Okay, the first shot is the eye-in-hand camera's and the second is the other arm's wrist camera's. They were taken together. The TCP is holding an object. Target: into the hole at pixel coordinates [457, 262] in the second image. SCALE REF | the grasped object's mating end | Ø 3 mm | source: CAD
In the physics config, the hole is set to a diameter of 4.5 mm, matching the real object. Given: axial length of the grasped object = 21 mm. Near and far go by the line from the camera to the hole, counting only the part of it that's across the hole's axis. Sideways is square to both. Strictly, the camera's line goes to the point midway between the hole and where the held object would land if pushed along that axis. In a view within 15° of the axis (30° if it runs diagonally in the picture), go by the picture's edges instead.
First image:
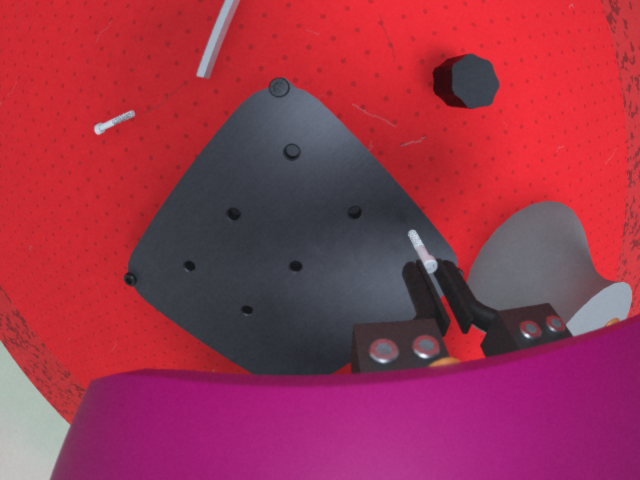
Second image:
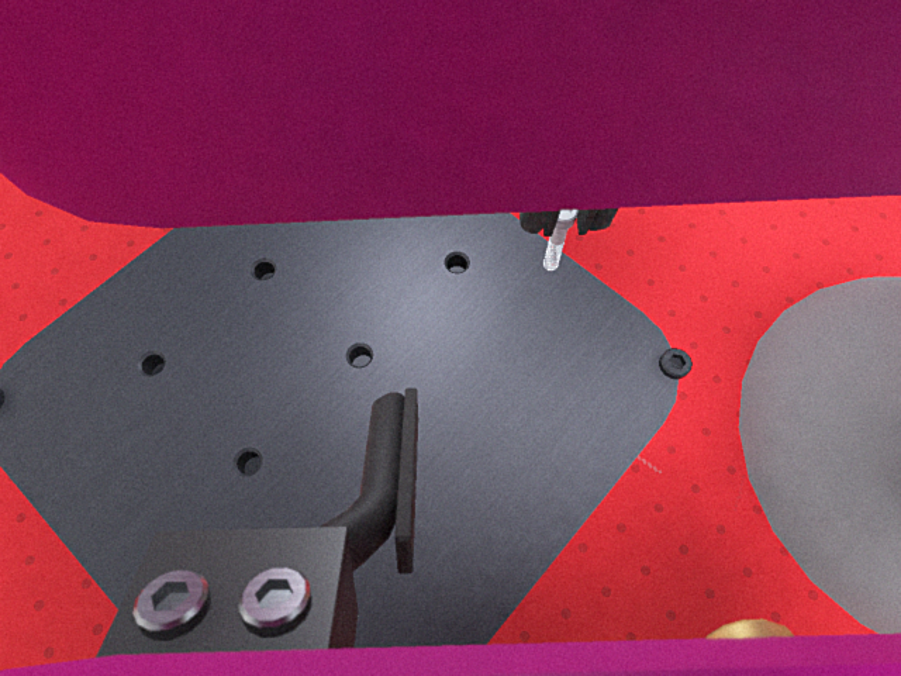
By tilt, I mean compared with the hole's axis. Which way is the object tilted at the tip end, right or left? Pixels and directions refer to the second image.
Right
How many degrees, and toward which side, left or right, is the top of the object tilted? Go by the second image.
2 degrees, left
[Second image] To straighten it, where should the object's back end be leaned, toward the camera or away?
It should be leaned away from the camera.
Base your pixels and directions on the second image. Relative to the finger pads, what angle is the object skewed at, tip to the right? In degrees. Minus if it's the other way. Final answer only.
2
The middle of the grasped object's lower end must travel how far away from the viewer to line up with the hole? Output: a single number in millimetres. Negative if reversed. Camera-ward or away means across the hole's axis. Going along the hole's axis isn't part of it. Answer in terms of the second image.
0.6
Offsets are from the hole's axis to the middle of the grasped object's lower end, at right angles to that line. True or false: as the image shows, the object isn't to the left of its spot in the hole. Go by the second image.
True
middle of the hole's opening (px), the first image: [355, 213]
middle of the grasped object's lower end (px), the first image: [412, 233]
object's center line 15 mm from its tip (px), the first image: [424, 256]
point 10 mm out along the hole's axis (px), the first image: [359, 225]
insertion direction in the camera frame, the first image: [-0.02, -0.43, 0.90]
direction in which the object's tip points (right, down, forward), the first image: [0.02, -0.47, 0.88]
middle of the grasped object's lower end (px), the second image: [550, 264]
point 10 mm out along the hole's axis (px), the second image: [457, 237]
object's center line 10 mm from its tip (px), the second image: [556, 240]
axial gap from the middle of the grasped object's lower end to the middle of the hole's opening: 6.0 mm
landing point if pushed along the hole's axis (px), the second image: [546, 278]
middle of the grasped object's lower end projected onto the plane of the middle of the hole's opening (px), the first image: [407, 226]
